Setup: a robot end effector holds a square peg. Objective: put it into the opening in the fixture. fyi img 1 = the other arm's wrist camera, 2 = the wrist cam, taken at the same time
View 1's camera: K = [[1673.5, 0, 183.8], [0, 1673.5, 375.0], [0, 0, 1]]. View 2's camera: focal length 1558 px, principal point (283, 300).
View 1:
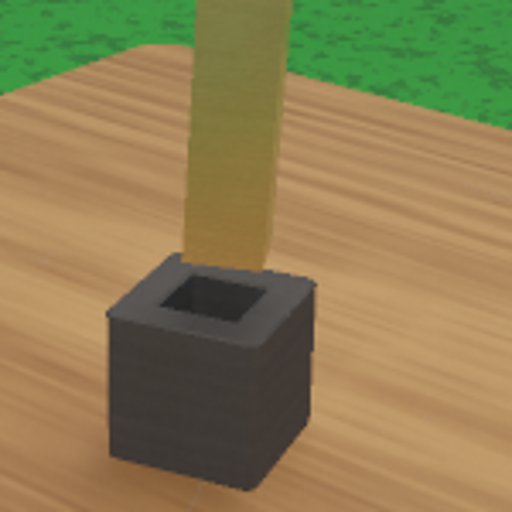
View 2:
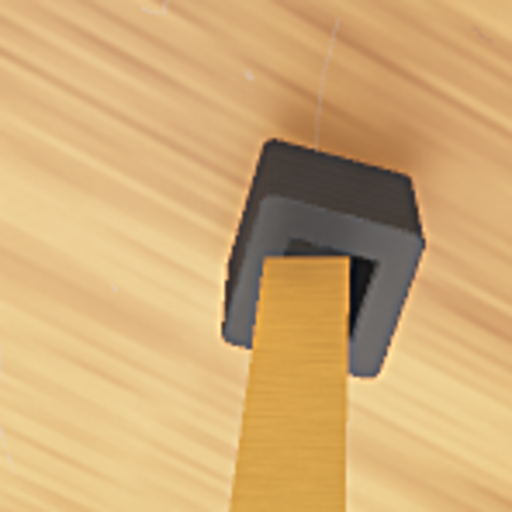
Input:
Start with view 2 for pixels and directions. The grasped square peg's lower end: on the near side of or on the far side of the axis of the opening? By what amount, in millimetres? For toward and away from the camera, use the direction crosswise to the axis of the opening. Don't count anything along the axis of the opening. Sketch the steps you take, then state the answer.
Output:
View 2: tip at (306, 296), opening at (322, 290)
View 1: tip at (227, 250), opening at (213, 295)
Let g be the gap along the axis, d the offset away from view 2's camera, and s the offset to the right in view 2
s ≈ -2.3 mm
In view 2 it looks 0.6 mm out along the axis: 0.42 g + 0.91 d + 0.01 s = 0.6
In view 1 it looks 6.9 mm out along the axis: 0.9 g + 0.44 d + 0.04 s = 6.9
Solving: g = 9.6 mm, d = -3.7 mm
=> Near side, 3.7 mm
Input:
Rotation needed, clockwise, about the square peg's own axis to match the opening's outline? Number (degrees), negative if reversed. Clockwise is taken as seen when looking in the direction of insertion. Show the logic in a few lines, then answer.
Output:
Across its tip, its midline runs from (264, 295) to (348, 296)
Matched to the opening, that would run from (266, 284) to (346, 307)
So it's rolled about 16° counterclockwise
=> 16
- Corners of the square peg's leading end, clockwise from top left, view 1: (193, 229), (271, 238), (263, 271), (181, 262)
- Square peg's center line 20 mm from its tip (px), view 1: (236, 126)
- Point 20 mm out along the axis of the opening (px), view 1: (215, 176)
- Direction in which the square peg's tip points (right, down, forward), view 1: [-0.05, 0.87, 0.49]
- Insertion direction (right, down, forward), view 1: [-0.01, 0.88, 0.48]
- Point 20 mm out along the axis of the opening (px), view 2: (325, 349)
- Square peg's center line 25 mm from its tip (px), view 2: (300, 375)
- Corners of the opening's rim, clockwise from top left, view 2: (292, 241), (376, 263), (350, 339), (268, 317)
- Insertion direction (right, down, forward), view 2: [0.00, -0.42, 0.91]
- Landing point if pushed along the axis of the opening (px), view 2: (305, 269)
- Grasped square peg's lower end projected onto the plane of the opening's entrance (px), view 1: (226, 306)
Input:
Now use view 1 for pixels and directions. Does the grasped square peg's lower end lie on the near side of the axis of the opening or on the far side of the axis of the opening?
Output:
Near side
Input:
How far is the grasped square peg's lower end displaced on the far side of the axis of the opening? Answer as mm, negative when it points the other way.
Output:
-3.9
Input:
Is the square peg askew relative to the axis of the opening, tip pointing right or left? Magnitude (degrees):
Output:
Left, 3°
